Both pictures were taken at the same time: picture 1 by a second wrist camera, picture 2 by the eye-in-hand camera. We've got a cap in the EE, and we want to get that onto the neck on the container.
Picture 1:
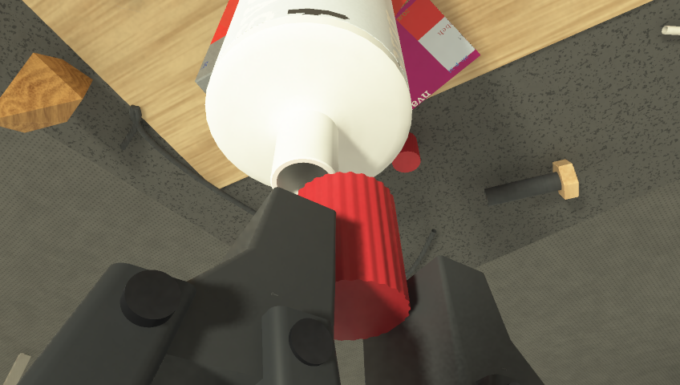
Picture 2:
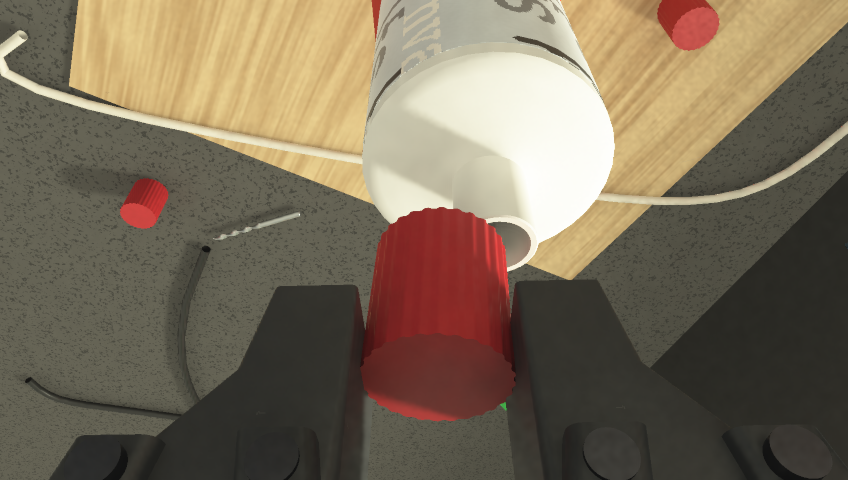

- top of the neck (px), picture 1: (304, 183)
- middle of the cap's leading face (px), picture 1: (343, 208)
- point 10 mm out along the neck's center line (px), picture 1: (301, 226)
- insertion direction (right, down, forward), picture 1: [0.00, -0.70, 0.72]
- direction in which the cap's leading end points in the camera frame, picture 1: [-0.03, -0.73, 0.69]
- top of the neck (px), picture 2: (496, 246)
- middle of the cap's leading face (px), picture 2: (440, 255)
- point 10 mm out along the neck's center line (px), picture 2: (504, 300)
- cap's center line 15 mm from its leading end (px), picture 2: (438, 341)
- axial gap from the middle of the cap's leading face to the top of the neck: 0.17 cm
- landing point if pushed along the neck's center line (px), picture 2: (440, 247)
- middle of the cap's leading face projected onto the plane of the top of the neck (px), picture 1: (343, 201)

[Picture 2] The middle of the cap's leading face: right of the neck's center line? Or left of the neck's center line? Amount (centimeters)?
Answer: 0.81 cm left

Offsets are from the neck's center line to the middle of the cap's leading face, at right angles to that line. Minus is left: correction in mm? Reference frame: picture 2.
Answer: 8.1 mm

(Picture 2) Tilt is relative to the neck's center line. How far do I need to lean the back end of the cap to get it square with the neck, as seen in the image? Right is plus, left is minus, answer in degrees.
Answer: 3°

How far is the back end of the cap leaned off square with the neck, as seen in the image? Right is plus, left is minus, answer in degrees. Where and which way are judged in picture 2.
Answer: -3°

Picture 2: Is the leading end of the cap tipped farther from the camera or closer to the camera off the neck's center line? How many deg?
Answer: 1° farther
